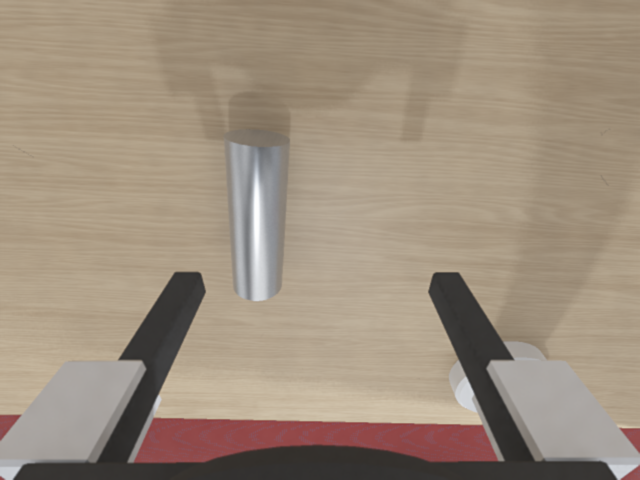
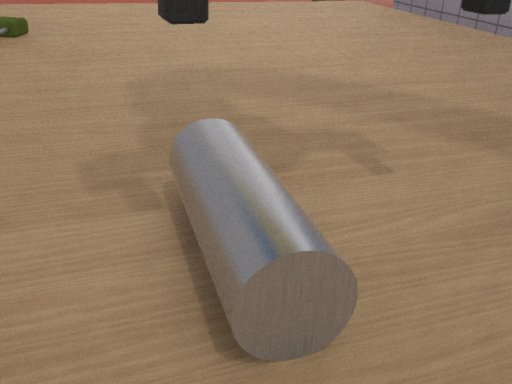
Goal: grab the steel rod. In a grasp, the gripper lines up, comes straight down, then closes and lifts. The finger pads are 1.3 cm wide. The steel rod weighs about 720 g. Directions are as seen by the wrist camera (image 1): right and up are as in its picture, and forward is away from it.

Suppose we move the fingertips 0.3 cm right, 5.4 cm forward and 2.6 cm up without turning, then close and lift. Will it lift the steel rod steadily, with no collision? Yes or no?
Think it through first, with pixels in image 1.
Open fingertips: (244, 227) and (402, 227)
Their height above the table: 2.0 cm
Way in: a finger hits the steel rod at (239, 244).
Answer: No
